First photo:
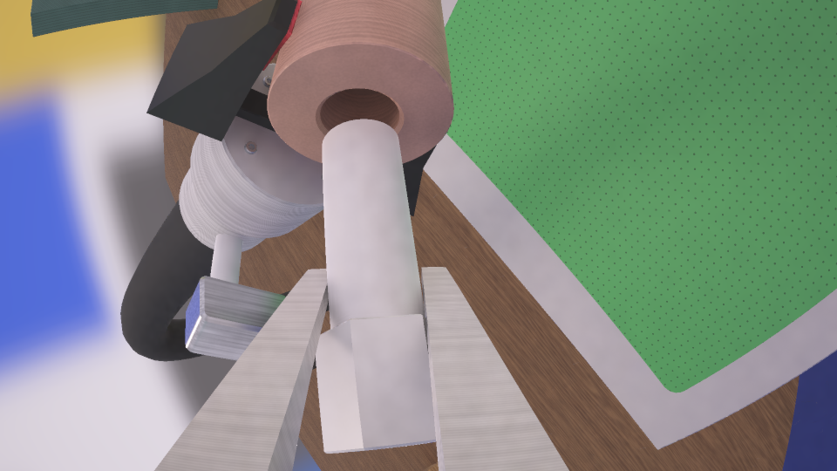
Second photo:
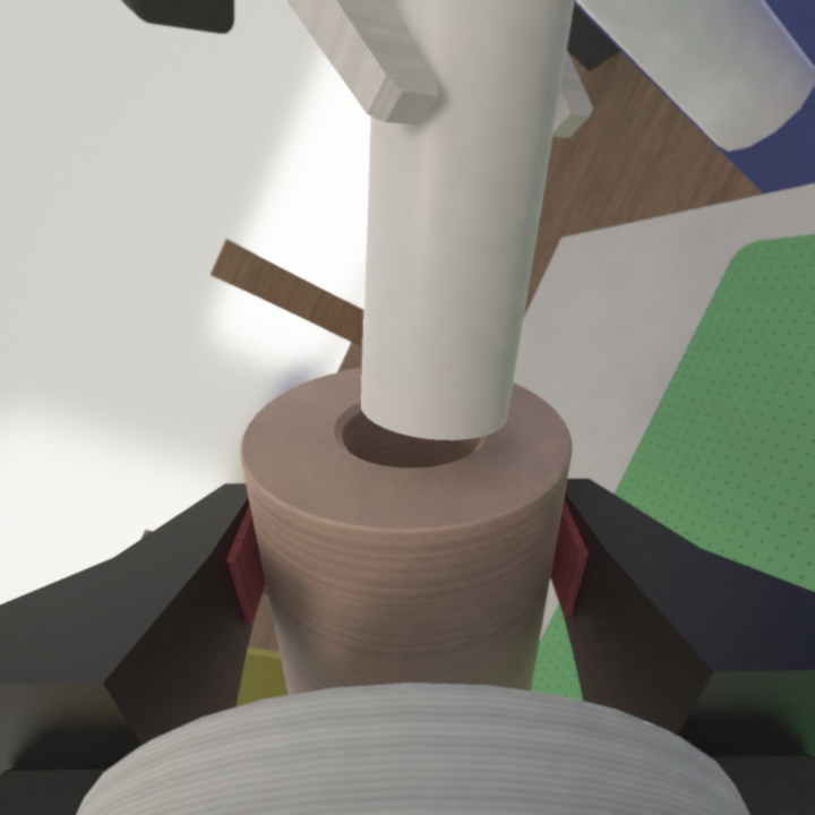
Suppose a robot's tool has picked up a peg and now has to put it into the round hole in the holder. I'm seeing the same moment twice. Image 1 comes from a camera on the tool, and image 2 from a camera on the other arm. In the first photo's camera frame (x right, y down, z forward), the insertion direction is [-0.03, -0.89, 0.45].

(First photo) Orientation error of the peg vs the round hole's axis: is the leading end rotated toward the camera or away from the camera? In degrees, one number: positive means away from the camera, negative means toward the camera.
+1
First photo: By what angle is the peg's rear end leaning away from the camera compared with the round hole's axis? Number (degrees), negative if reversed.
-1
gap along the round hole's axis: 5.5 mm
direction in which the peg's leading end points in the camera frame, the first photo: [-0.14, -0.88, 0.45]
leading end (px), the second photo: (434, 406)
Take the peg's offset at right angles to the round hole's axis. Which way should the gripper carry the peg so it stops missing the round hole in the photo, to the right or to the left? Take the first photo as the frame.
It should carry it to the left.
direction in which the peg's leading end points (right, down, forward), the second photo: [-0.07, 0.93, 0.36]
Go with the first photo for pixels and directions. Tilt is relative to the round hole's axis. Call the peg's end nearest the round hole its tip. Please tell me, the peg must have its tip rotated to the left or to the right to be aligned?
To the right.
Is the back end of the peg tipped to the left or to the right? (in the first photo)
right
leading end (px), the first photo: (360, 145)
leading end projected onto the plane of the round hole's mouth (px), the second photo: (433, 436)
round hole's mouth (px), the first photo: (359, 119)
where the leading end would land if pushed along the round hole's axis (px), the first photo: (361, 131)
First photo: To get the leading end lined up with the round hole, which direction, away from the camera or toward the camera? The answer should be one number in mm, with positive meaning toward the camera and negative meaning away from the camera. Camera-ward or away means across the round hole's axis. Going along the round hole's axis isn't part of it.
+5.5
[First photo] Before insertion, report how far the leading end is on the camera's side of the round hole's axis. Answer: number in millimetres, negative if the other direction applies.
-5.5
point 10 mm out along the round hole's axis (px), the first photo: (358, 145)
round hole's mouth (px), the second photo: (411, 424)
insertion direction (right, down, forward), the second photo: [0.01, 0.90, 0.43]
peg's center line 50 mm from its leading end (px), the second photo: (469, 26)
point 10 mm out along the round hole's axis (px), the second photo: (410, 371)
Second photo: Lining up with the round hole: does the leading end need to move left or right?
left
